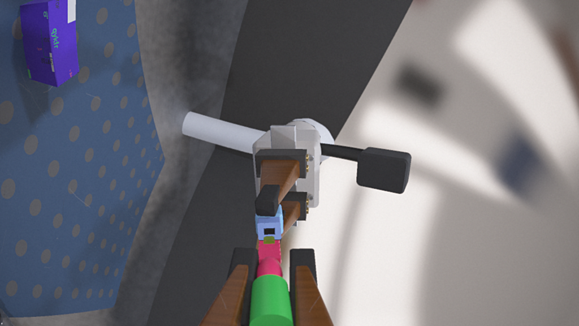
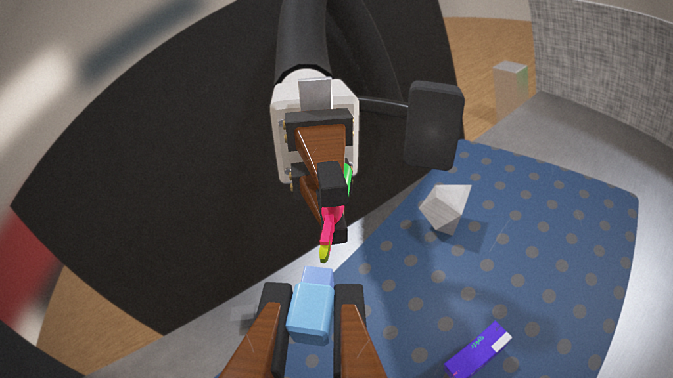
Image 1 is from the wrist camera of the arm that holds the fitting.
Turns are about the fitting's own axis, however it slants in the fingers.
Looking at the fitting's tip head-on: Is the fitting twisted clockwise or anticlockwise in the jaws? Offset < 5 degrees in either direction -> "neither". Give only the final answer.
neither
